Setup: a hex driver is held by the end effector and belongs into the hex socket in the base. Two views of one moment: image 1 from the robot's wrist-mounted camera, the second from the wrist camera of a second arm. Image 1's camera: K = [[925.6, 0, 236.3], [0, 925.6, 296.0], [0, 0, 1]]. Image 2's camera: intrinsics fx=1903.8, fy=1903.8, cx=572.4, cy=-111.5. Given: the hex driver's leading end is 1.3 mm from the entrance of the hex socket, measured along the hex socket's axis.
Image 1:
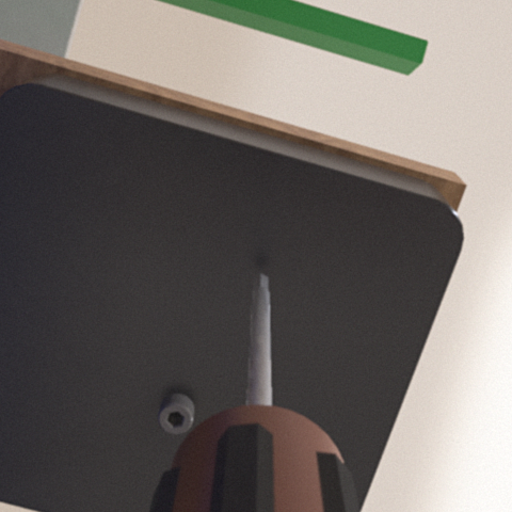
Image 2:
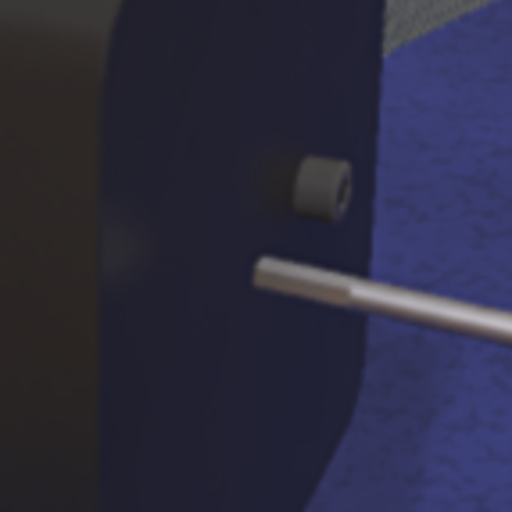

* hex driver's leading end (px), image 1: [260, 281]
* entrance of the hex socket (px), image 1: [175, 419]
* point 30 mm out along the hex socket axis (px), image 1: [160, 498]
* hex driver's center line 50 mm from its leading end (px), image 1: [259, 369]
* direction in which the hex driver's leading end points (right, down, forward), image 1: [0.03, -0.27, 0.96]
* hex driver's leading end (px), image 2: [258, 272]
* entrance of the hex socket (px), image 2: [343, 193]
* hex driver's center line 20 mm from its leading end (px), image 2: [452, 317]
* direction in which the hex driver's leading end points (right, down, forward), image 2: [-0.96, -0.17, 0.20]
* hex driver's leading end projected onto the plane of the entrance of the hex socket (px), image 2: [245, 270]
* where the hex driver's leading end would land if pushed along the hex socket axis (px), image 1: [260, 278]
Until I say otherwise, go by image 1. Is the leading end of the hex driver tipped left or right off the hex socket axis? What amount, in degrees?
right, 0.7 degrees
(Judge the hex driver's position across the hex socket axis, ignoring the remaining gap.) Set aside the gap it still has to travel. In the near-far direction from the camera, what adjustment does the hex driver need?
Move it farther from the camera.
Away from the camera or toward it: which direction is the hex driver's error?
Toward the camera.
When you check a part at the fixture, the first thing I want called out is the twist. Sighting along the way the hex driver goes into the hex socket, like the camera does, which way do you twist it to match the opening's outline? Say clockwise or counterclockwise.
clockwise
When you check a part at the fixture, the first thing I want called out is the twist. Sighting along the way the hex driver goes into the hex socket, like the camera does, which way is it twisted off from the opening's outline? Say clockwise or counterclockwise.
counterclockwise
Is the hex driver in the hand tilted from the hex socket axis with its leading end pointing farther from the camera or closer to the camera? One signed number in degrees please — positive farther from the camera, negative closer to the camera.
4.0
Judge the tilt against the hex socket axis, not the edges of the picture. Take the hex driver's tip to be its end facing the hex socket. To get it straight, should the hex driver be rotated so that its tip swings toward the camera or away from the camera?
Toward the camera
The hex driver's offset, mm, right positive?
13.6 mm
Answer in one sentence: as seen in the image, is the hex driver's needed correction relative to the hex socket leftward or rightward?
Its needed correction is leftward.
